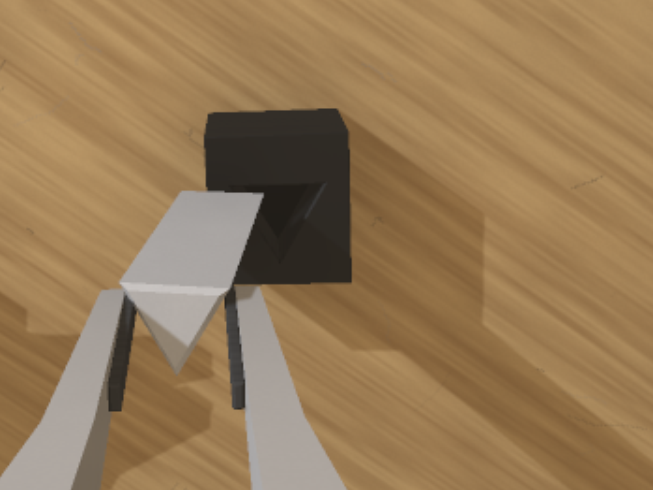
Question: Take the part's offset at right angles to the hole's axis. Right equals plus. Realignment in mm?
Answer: 15.0 mm

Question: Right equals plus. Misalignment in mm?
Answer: -15.0 mm

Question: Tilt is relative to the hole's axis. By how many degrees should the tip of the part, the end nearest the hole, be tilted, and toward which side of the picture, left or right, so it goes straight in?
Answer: 7° to the left

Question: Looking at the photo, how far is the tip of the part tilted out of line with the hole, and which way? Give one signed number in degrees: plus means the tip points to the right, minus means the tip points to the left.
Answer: 7°

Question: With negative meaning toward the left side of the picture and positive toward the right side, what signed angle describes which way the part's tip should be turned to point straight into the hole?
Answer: -7°
